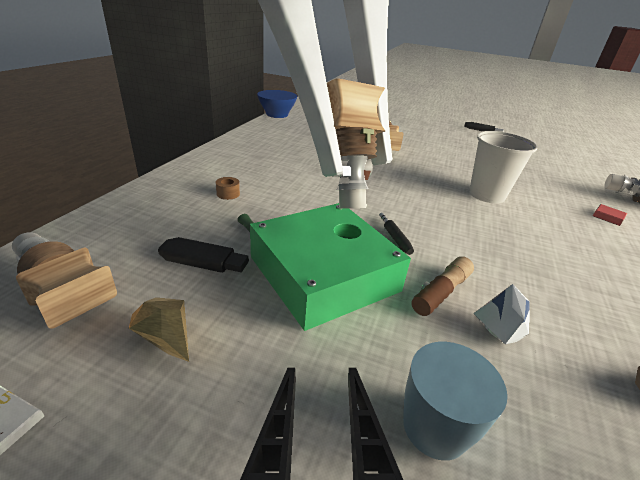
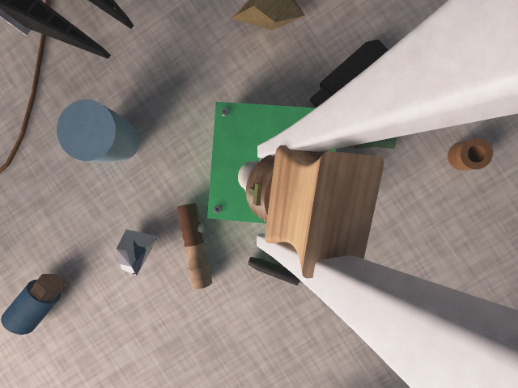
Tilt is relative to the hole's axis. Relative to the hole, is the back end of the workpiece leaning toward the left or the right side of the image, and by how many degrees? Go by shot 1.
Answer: Toward the left side, 9 degrees

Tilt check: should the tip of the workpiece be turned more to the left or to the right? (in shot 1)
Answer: left

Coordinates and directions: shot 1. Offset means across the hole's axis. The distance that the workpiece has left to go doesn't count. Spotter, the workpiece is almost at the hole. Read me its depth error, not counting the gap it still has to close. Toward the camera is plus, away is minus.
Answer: +14.2 mm

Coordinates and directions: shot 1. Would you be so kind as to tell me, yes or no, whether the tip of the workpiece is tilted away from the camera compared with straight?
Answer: No

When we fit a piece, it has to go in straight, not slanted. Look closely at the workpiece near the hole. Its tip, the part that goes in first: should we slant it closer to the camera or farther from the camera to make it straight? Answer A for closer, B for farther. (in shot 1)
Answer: B

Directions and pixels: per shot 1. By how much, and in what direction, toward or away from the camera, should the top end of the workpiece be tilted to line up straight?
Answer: 29° toward the camera
